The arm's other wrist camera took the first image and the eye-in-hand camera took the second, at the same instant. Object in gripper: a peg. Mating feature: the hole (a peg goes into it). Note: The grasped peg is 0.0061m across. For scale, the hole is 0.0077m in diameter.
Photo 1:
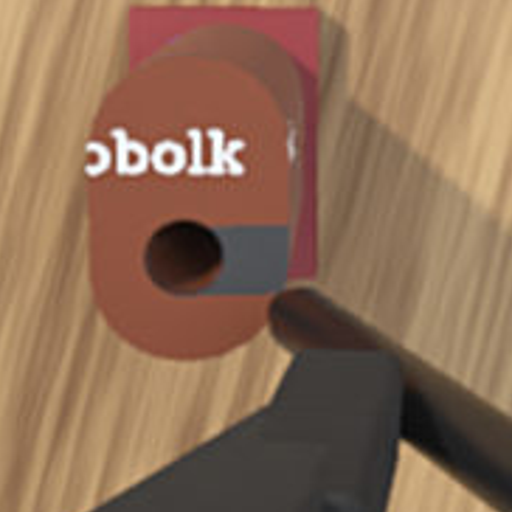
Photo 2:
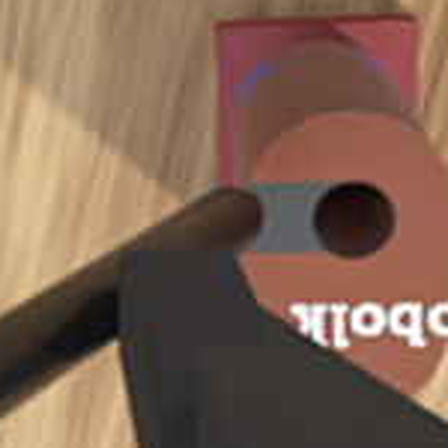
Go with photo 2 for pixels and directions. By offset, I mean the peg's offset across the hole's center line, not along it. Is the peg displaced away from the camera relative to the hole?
No
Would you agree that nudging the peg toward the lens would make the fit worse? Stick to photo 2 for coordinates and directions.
Yes
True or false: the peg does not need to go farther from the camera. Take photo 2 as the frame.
False
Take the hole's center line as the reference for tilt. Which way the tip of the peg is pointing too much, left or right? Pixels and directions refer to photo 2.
It points too much to the right.
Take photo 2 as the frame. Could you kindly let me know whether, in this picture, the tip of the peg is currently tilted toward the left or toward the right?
The tip is tilted toward the right.
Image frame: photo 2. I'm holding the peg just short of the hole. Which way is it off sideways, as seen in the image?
Left.
